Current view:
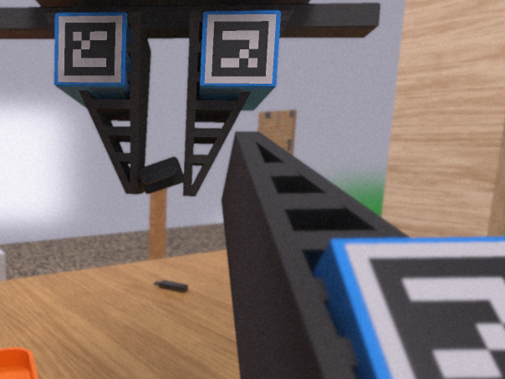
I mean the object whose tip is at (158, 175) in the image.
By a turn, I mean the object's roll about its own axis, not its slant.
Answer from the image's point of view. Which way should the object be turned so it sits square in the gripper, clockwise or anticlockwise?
clockwise
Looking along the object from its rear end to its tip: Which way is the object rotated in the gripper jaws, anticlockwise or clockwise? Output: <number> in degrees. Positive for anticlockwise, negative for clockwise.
-21
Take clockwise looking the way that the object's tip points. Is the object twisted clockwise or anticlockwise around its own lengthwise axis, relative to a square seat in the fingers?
clockwise
